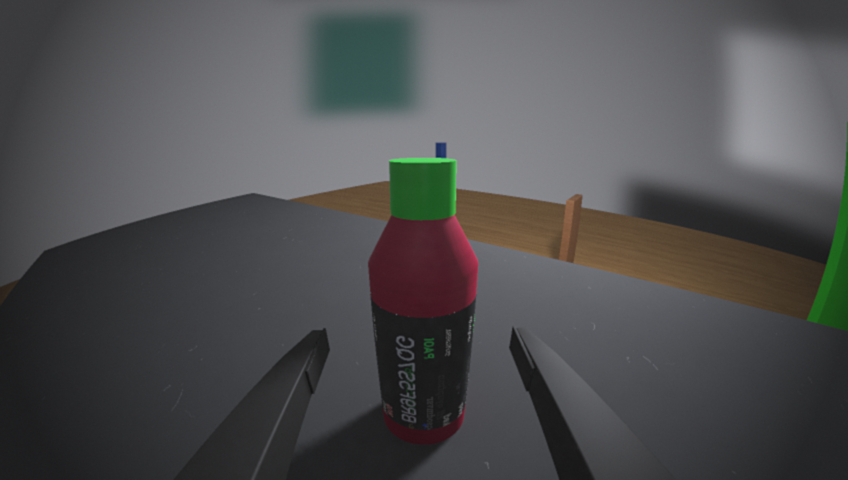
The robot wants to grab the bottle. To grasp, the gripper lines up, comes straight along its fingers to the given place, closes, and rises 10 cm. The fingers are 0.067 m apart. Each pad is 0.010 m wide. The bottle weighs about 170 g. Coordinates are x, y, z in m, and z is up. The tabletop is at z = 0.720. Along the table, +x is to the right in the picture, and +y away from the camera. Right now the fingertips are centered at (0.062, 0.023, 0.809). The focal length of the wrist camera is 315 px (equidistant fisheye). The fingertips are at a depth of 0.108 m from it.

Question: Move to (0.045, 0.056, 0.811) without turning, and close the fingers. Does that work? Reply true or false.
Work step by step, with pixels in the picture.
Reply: Open fingertips: (312, 292) and (456, 292)
Their height above the table: 0.091 m
Way in: a finger hits the bottle at (460, 316).
Answer: false
